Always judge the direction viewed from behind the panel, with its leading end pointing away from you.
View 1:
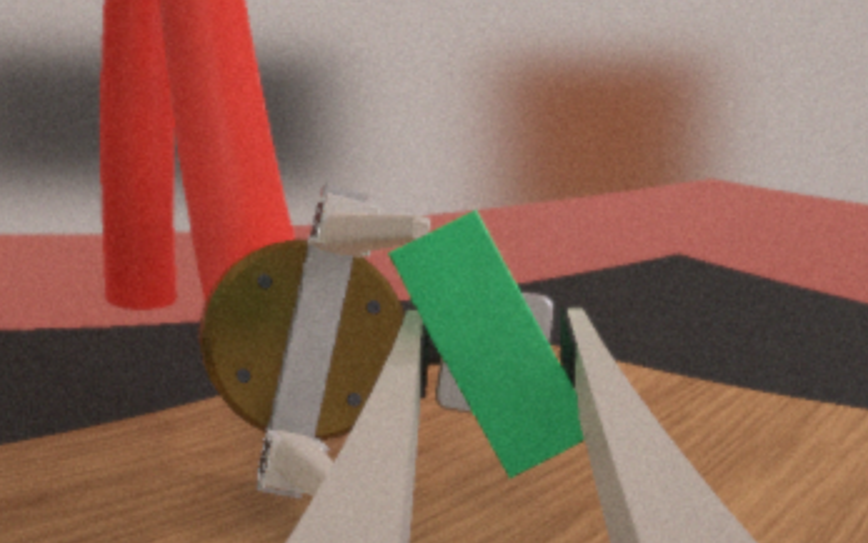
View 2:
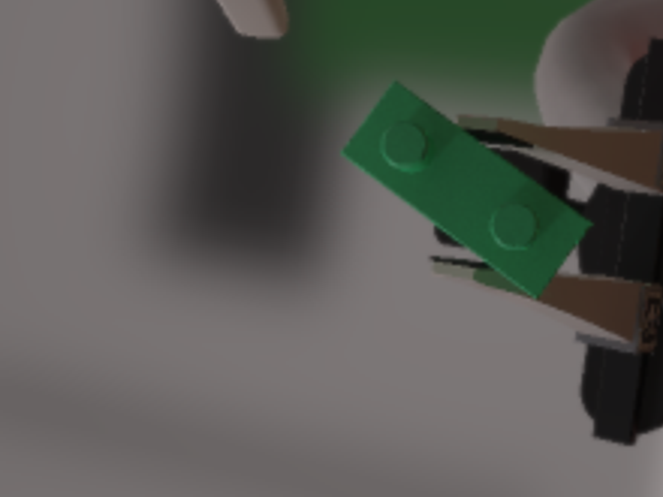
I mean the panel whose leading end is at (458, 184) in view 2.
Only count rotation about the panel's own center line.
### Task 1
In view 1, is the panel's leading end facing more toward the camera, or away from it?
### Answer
Away
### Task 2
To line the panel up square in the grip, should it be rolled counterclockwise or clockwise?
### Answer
Clockwise
